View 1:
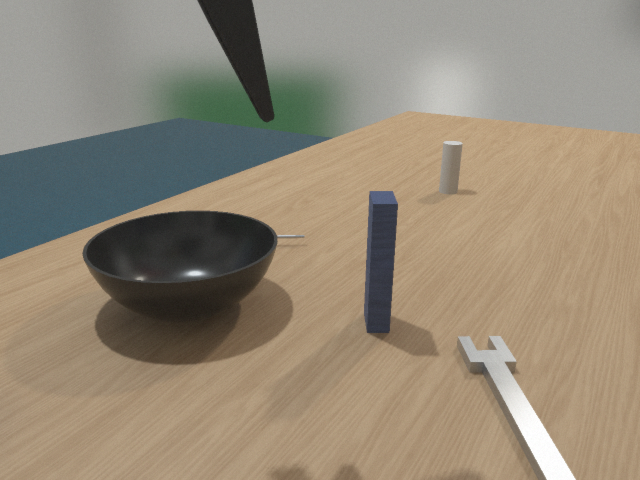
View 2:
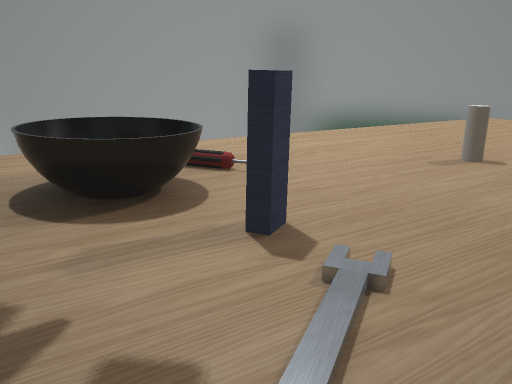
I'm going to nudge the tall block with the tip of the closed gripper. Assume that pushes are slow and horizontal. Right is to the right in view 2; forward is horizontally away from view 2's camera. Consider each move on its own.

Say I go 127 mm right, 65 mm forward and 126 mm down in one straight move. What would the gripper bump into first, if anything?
The tall block

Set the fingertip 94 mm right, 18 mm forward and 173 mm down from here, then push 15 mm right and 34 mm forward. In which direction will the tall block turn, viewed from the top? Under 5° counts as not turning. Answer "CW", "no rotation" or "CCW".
no rotation

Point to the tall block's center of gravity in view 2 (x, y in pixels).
(268, 151)
